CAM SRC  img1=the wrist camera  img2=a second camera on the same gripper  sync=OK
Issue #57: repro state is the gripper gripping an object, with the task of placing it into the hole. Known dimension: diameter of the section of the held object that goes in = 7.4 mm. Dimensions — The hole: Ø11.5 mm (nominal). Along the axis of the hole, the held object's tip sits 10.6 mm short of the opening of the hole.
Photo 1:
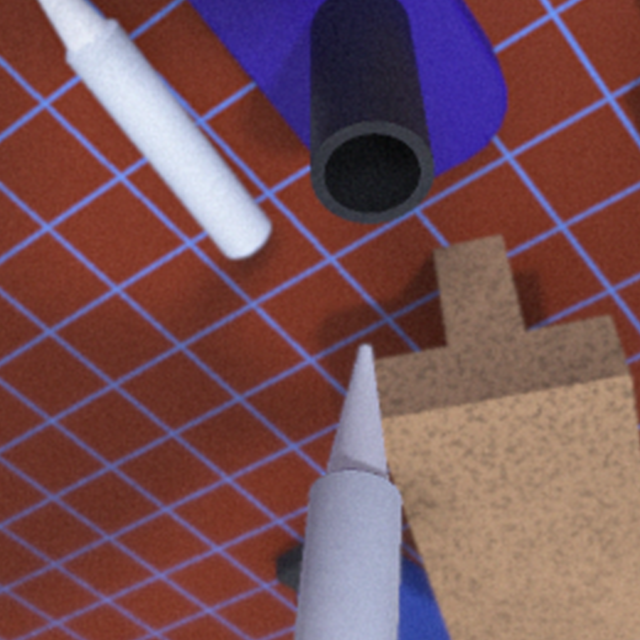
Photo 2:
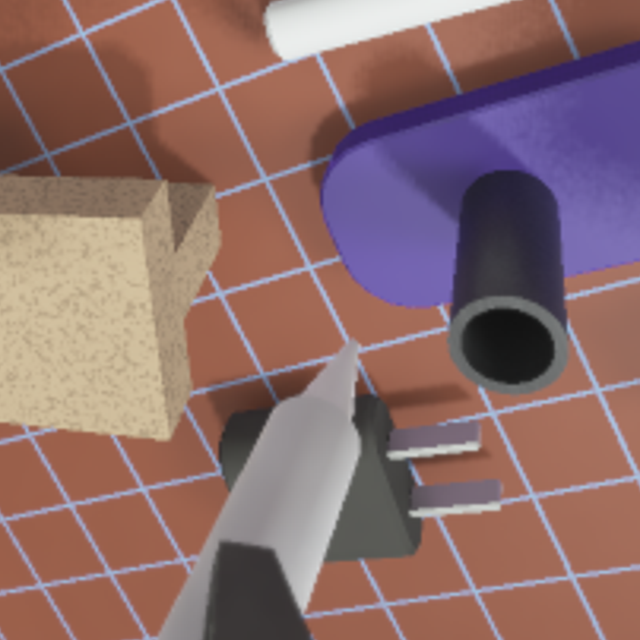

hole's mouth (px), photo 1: (372, 174)
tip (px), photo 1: (365, 349)
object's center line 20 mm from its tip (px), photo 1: (356, 486)
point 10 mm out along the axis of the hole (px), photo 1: (376, 224)
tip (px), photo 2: (353, 344)
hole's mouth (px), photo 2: (507, 346)
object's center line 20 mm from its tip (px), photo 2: (316, 431)
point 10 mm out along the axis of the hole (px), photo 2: (506, 393)
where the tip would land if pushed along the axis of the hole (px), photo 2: (363, 299)
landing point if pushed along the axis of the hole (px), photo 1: (362, 293)
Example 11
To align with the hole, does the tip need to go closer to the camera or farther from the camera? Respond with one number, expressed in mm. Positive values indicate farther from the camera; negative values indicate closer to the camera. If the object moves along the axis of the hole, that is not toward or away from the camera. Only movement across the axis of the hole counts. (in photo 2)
+3
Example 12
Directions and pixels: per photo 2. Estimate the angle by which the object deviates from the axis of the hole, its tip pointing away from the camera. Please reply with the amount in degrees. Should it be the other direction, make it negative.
+6
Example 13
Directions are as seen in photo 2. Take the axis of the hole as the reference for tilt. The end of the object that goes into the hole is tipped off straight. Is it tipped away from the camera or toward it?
away
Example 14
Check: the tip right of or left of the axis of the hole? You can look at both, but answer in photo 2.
left
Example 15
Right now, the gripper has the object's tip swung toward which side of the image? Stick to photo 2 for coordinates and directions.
Right
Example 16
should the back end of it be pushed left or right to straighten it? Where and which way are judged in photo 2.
right
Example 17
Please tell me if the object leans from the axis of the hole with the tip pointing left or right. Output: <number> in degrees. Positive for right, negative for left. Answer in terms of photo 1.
+6
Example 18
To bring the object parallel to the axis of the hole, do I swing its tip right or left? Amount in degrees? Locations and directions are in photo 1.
6 degrees left
